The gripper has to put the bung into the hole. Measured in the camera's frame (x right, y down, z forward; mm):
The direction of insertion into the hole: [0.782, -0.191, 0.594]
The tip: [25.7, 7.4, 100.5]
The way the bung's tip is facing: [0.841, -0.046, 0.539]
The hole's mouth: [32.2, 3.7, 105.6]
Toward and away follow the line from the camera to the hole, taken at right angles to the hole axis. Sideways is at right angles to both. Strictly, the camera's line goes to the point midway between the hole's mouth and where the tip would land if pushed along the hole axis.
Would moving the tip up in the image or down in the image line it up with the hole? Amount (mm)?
2 mm up

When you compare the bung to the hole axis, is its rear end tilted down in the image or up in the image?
Up

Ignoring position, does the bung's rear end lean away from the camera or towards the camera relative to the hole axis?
Away
